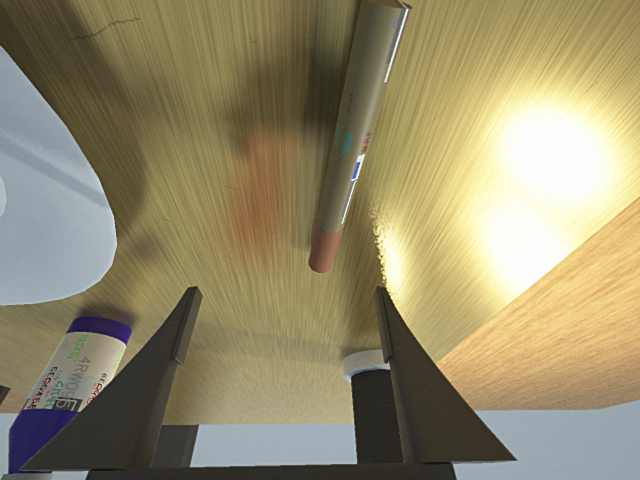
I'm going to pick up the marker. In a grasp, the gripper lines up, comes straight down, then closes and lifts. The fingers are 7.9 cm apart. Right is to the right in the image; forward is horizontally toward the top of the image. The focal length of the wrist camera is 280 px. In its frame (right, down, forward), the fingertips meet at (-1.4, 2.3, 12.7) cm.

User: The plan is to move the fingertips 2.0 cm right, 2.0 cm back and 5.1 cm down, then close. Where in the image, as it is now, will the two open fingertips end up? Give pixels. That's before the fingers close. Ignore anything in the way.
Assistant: (263, 234) and (389, 235)

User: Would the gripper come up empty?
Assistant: No

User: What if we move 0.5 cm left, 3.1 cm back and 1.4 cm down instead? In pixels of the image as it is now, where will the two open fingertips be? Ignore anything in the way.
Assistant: (215, 296) and (354, 296)

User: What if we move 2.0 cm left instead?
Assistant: (155, 291) and (330, 291)

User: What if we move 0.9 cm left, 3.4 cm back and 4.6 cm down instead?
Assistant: (222, 254) and (343, 255)
